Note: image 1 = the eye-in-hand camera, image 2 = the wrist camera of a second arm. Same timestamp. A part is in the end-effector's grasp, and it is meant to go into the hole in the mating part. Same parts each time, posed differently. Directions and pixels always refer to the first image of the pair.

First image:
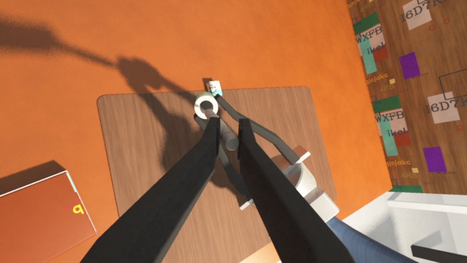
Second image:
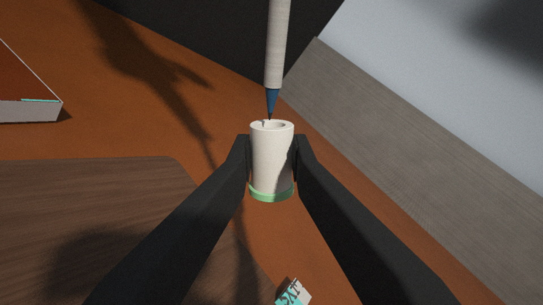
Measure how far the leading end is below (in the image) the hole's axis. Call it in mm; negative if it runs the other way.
2

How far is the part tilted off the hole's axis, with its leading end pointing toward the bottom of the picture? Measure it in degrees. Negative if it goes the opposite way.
-4

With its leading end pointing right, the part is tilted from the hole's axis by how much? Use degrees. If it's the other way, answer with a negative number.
-10

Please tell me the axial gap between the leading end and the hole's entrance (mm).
3 mm

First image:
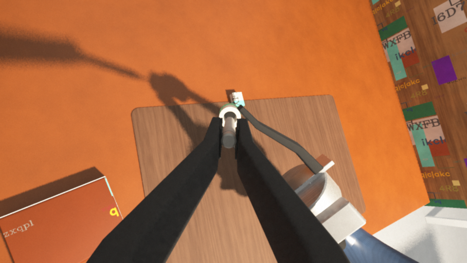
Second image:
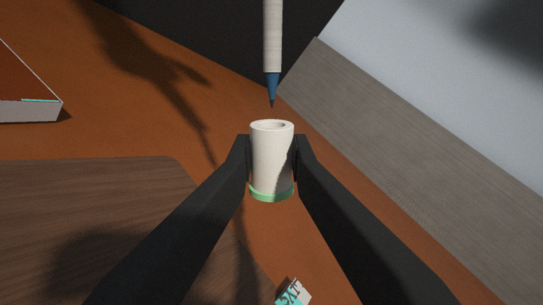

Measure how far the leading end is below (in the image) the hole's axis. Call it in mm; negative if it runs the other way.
0

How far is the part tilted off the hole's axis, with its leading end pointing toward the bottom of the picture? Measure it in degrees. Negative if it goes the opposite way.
0

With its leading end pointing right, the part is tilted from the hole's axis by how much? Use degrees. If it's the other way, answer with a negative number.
0

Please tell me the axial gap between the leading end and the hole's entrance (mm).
9 mm

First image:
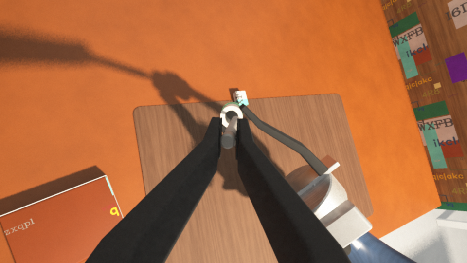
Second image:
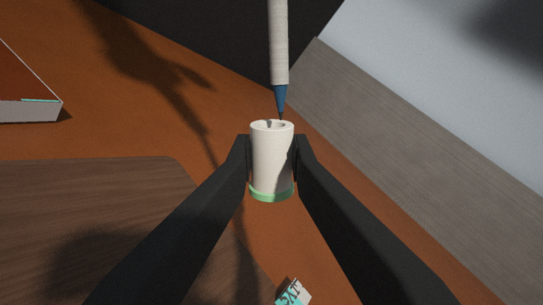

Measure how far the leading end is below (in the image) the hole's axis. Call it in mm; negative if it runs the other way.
0

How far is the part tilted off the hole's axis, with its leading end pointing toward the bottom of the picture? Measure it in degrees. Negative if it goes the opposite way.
-1

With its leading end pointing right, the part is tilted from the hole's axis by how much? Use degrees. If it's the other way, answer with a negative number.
3

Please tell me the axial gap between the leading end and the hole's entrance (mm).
3 mm

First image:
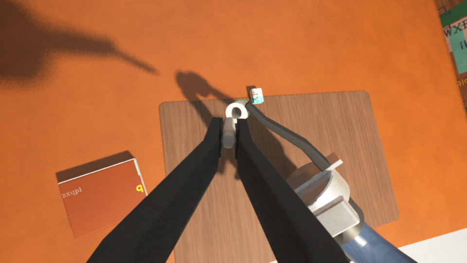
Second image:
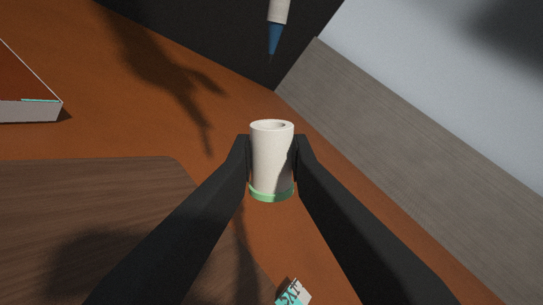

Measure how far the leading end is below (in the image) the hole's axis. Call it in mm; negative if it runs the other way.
2

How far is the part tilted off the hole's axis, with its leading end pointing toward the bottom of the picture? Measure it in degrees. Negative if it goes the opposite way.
1

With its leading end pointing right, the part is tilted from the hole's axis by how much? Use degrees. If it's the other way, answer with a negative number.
-12

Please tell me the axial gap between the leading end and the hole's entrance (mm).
30 mm

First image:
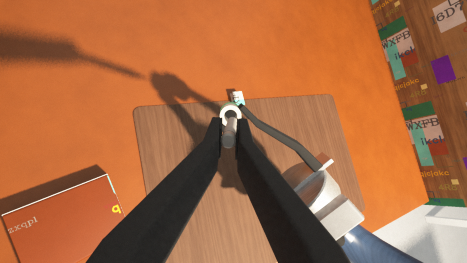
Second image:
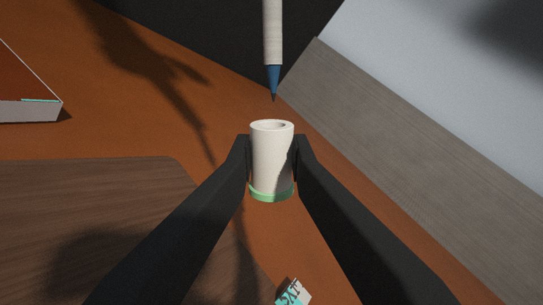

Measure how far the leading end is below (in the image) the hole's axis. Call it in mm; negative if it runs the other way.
1

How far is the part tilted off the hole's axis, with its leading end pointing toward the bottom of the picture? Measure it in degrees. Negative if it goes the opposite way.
0

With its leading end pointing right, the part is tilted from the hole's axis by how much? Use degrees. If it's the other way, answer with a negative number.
2

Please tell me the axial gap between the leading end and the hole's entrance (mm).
12 mm

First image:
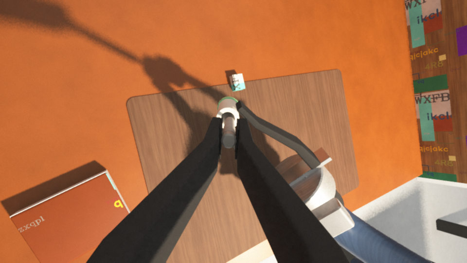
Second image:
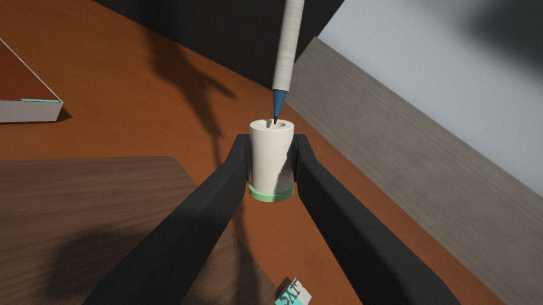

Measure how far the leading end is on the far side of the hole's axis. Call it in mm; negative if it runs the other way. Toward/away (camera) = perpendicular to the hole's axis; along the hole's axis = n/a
0

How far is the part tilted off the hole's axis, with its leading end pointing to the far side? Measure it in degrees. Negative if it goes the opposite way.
12

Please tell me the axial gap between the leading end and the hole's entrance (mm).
0 mm
